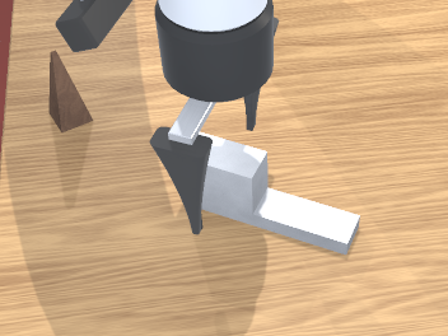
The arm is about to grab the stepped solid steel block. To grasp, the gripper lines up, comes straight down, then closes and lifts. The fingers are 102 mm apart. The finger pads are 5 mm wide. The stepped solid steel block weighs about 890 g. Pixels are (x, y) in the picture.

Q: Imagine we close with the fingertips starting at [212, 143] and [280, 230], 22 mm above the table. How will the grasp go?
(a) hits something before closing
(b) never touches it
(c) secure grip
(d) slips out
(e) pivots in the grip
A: d
